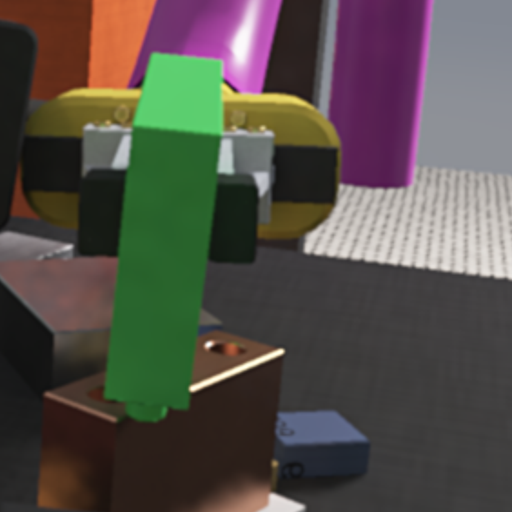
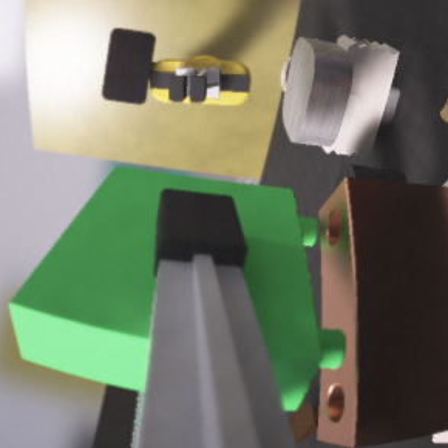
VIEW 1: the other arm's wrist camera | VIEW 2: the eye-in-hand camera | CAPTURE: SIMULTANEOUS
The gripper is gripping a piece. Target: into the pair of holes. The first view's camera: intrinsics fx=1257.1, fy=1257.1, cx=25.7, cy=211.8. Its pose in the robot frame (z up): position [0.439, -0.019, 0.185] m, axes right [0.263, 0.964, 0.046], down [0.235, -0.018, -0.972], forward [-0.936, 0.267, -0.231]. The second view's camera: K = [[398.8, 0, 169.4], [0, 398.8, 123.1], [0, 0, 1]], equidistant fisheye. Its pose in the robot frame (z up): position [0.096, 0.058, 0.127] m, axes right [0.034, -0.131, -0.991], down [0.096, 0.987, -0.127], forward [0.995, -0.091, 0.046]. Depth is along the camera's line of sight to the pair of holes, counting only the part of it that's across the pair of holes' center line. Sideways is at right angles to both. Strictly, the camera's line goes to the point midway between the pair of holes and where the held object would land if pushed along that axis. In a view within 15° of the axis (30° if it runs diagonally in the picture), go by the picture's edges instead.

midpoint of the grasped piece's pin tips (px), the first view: (150, 366)
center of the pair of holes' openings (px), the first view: (171, 370)
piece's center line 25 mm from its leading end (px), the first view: (162, 263)
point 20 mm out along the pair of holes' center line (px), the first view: (177, 286)
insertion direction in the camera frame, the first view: [-0.05, 0.97, 0.23]
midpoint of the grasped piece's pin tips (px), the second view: (326, 280)
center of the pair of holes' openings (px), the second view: (336, 311)
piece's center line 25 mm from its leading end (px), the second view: (227, 270)
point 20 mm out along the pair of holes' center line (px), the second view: (258, 308)
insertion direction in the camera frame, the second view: [0.99, 0.13, -0.05]
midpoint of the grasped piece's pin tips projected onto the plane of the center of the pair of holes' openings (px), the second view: (336, 281)
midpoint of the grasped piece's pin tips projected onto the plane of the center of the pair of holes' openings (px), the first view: (150, 378)
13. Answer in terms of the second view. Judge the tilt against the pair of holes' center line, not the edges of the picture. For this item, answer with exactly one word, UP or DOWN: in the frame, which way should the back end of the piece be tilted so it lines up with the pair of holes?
DOWN
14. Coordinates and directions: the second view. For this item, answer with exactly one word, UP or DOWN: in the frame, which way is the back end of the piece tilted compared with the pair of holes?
UP
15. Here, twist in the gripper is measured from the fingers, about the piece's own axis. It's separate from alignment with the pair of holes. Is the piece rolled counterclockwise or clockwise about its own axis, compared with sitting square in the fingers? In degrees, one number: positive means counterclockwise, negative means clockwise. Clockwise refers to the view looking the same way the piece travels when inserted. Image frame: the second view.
-0.4
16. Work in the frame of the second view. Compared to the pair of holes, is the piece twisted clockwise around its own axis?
no
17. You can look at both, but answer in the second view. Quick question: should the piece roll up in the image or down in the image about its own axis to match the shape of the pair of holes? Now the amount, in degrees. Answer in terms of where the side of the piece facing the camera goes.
34.3° down
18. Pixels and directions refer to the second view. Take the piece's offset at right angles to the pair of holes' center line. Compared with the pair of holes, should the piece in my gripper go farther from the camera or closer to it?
It should go closer to the camera.
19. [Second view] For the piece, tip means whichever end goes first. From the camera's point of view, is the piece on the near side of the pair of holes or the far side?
The far side.
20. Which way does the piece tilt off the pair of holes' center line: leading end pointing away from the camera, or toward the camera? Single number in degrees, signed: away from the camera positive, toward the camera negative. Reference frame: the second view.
-5.8
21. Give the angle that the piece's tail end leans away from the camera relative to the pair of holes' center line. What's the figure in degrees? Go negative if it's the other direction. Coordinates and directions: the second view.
5.8
